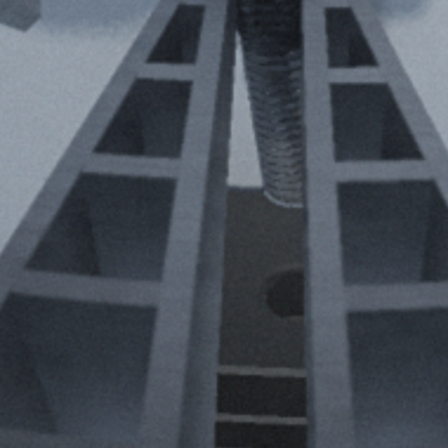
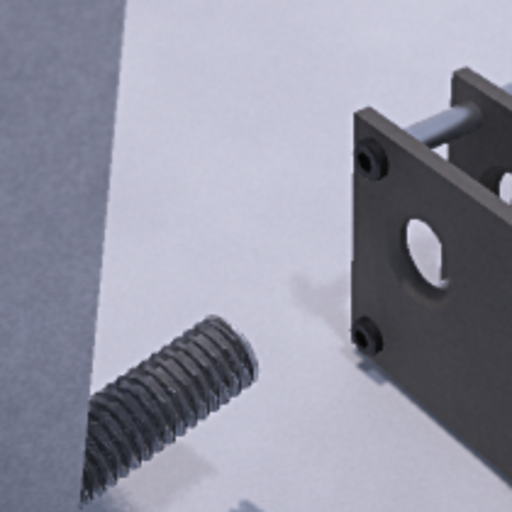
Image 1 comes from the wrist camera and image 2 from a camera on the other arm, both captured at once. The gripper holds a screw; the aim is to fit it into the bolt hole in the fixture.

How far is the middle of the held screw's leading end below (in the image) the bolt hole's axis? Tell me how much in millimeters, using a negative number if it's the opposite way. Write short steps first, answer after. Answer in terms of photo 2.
Tip at [233, 348], bolt hole at [416, 260]
Gap along the axis ≈ 34.0 mm
Pushed straight in, it lands at [417, 255]
Its miss has a component of 3.2 px up in the image
Scale that way ≈ 6.43 px/mm
Offset = 3.2 / 6.43 = 0.5 mm
Final answer: -0.5
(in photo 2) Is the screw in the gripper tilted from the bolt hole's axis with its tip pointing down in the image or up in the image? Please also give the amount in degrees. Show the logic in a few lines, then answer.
Tip at [233, 348]
20 mm back along its center line: [118, 429]
If it were straight, that would be at [107, 411]
The difference has a component of 21.2 px down in the image
At about 7.48 px/mm, that's 21.2 / 7.48 = 2.8 mm
Its tail end leans asin(2.8 / 20) = 8° that way, so its tip points up in the image
Final answer: Up, 8°
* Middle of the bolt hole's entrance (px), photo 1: [297, 293]
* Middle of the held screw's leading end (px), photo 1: [296, 186]
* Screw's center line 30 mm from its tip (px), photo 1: [278, 50]
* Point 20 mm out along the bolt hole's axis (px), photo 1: [297, 232]
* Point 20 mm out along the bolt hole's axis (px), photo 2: [312, 312]
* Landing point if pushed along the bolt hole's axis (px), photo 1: [296, 296]
